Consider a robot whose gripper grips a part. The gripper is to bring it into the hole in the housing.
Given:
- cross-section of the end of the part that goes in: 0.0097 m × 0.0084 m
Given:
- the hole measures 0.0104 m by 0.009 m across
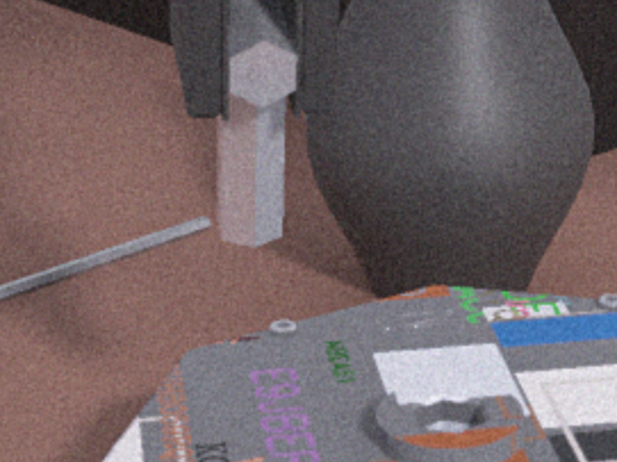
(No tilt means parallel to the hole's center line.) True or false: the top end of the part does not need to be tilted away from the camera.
False
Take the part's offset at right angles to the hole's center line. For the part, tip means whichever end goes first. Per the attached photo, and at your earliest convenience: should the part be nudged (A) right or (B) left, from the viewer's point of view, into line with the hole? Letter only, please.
A
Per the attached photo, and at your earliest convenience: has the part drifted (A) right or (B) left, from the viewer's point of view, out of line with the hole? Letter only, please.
B
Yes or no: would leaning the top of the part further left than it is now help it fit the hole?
yes
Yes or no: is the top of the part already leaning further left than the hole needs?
no
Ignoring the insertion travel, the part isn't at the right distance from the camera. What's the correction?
Bring it closer to the camera.
